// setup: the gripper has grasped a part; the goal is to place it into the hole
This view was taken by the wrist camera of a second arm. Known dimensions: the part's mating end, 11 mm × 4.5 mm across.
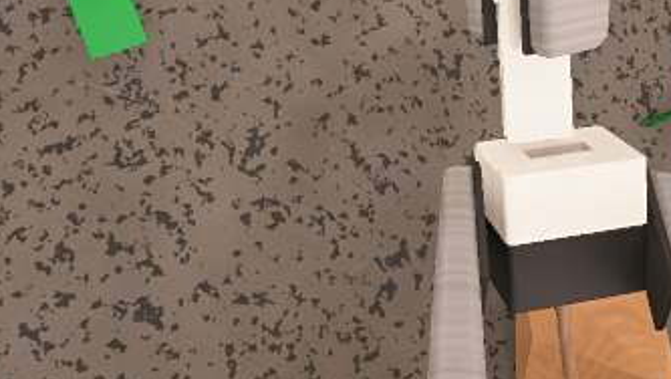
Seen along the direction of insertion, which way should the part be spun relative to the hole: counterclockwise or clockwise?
It should be spun counterclockwise.

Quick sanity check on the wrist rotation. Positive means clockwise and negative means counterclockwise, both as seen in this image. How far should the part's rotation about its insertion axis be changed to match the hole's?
-10°

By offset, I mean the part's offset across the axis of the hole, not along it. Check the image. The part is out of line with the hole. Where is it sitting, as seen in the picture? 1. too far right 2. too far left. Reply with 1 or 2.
2

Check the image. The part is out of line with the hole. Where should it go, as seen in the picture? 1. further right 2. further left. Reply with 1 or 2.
1
